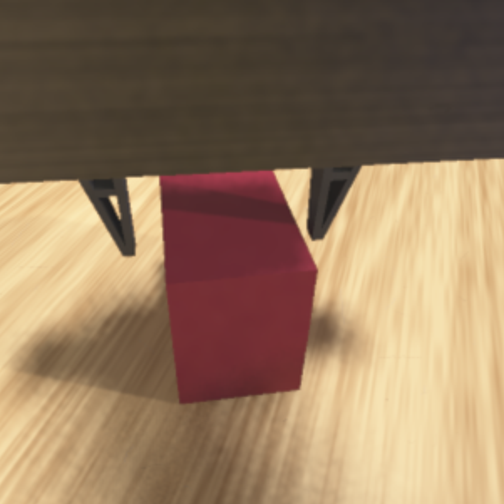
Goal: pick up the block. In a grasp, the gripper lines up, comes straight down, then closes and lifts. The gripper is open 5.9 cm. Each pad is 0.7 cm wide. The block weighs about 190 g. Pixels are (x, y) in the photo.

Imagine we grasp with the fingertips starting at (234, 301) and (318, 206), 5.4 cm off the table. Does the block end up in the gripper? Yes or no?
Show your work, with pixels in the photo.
Way in: clear.
The fingers overlap it by 0.4 cm from their tips.
They meet a corner or a slope.
That's too steep for friction to hold.
Answer: No
